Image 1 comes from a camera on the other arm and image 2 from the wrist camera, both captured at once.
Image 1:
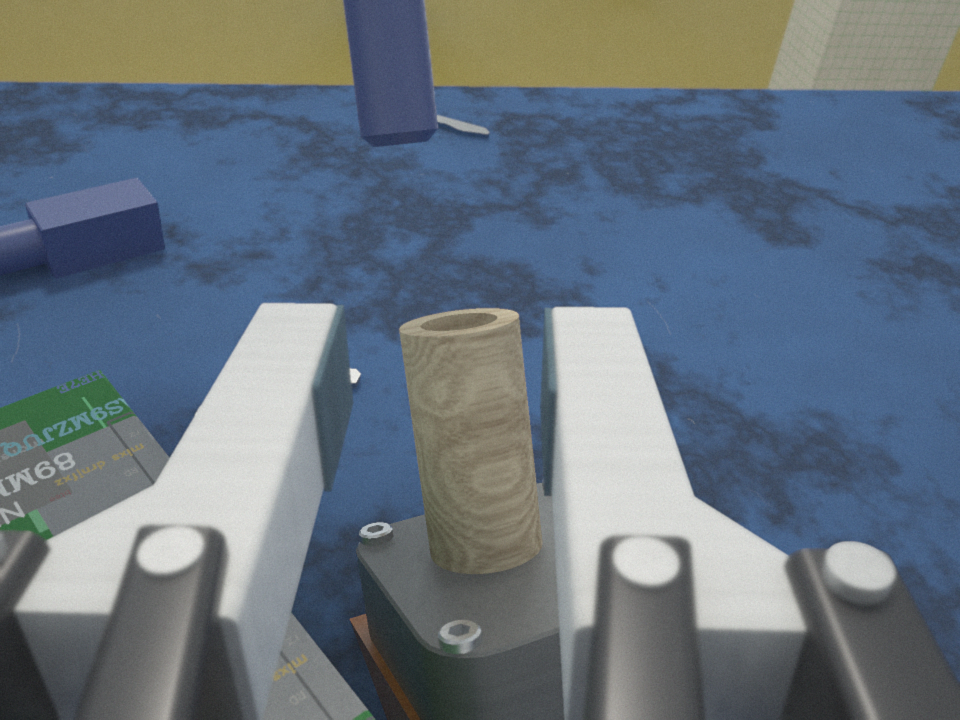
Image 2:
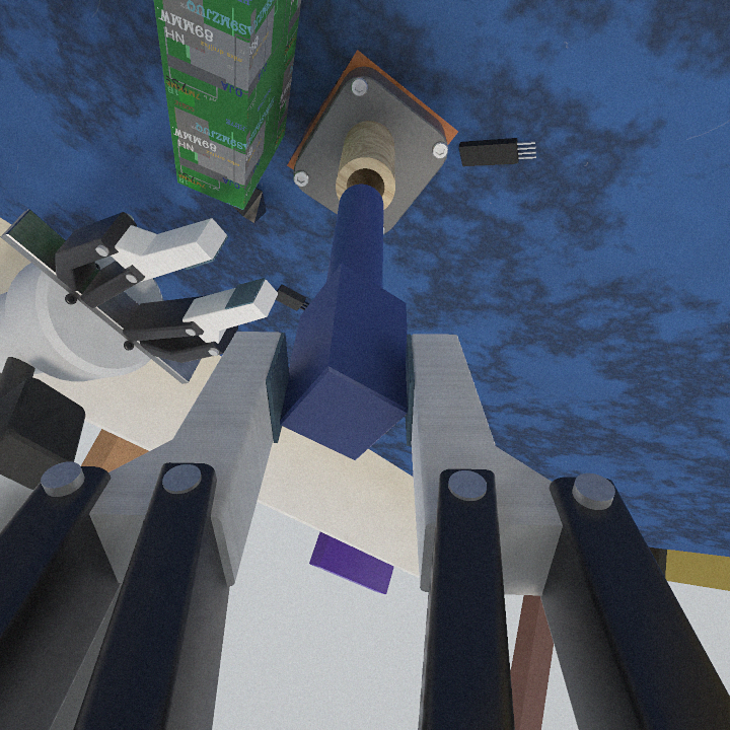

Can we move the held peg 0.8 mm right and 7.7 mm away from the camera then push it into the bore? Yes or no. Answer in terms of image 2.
Yes. It's already straight, so go ahead.
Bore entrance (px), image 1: (458, 321)
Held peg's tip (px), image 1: (400, 144)
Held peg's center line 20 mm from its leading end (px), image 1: (386, 24)
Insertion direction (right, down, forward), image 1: [0.12, 0.96, 0.25]
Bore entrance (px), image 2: (365, 187)
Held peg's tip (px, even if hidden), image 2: (361, 203)
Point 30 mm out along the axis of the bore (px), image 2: (362, 223)
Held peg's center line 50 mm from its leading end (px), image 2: (353, 291)
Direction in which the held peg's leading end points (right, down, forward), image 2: [0.04, -0.65, 0.76]
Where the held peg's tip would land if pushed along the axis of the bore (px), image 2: (365, 166)
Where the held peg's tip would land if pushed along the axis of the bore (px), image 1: (424, 321)
